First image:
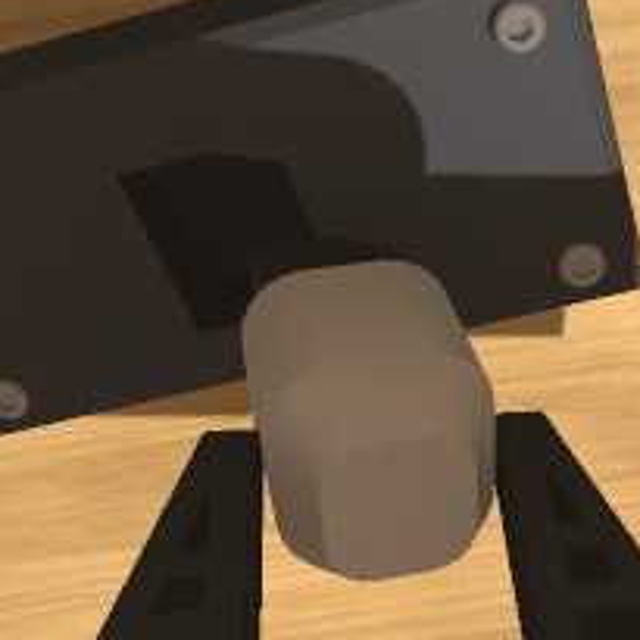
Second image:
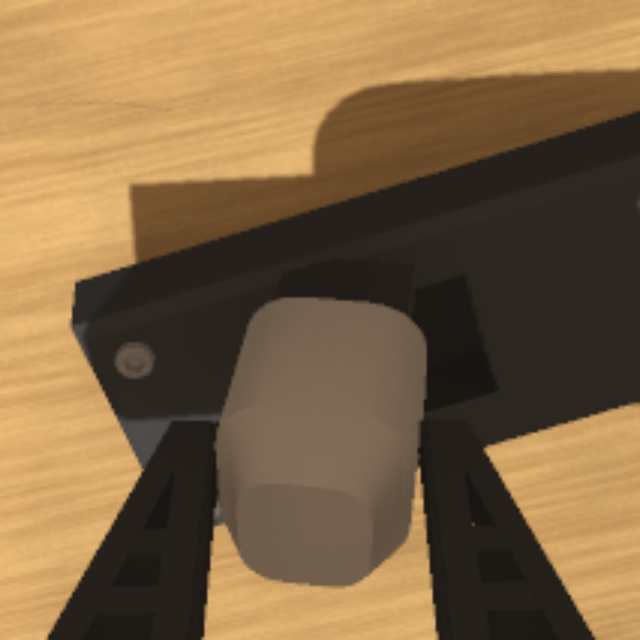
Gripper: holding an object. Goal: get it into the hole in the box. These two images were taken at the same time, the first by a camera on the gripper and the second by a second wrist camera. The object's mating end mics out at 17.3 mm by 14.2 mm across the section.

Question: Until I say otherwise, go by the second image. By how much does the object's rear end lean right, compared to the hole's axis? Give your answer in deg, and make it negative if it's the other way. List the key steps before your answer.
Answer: Tip at [347, 319]
30 mm back along its center line: [304, 533]
If it were straight, that would be at [388, 514]
The difference has a component of 86.9 px left
At about 11.02 px/mm, that's 86.9 / 11.02 = 7.9 mm
Its rear end leans asin(7.9 / 30) = 15° that way, so its tip points right
Answer: -15
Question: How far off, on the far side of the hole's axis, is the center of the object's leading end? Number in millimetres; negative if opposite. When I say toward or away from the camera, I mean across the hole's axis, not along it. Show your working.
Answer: The second image: tip at [347, 319], hole at [421, 352]
The first image: tip at [333, 318], hole at [233, 240]
Let g be the gap along the axis, d the offset away from the second image's camera, and s the offset to the right in the second image
s ≈ -7.2 mm
In the second image it looks -5.7 mm out along the axis: 0.63 g + 0.78 d + 0.03 s = -5.7
In the first image it looks 4.6 mm out along the axis: 0.55 g - 0.72 d + 0.43 s = 4.6
Solving: g = 2.3 mm, d = -8.9 mm
Answer: -8.9
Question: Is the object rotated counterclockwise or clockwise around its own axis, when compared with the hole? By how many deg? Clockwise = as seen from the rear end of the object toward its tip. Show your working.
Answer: Across its tip, its midline runs from [283, 314] to [411, 325]
Matched to the hole, that would run from [286, 327] to [410, 311]
So it's rolled about 16° clockwise
Answer: clockwise, 16 degrees
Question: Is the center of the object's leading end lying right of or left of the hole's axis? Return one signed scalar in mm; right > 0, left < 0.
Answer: -7.2
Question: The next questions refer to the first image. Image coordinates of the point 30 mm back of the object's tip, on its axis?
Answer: [399, 507]
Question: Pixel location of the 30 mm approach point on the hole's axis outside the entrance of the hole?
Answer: [182, 452]
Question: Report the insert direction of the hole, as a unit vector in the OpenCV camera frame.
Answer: [-0.02, -0.69, 0.72]
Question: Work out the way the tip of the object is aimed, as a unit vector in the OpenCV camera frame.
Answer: [-0.27, -0.61, 0.75]
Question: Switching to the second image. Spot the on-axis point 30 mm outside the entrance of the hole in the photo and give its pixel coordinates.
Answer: [476, 542]
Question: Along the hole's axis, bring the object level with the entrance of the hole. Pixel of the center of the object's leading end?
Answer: [344, 307]
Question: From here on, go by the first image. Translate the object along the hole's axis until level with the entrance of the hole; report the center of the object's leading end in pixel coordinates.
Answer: [335, 304]
